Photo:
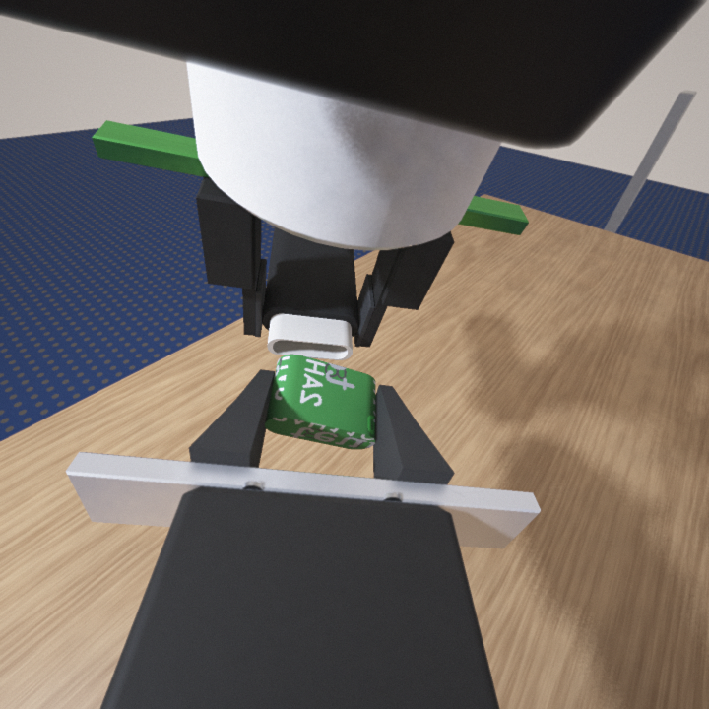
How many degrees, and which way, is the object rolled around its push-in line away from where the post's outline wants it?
12° clockwise.
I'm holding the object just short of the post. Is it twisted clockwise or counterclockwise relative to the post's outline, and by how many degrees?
Clockwise, 12 degrees.
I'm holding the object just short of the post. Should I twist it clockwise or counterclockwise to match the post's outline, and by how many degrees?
Counterclockwise, 12 degrees.
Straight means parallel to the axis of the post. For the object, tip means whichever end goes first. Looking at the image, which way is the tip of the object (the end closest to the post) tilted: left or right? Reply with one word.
right
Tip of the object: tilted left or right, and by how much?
Right by 5°
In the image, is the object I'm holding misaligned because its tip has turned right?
Yes
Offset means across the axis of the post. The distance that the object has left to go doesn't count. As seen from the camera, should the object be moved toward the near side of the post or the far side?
far
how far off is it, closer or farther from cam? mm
closer, 5.7 mm
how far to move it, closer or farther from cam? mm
farther, 5.7 mm
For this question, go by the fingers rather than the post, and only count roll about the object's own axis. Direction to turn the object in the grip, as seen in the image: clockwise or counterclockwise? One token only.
counterclockwise
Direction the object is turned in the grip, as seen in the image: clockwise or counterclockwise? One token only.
clockwise
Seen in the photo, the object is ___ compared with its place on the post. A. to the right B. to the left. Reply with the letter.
A
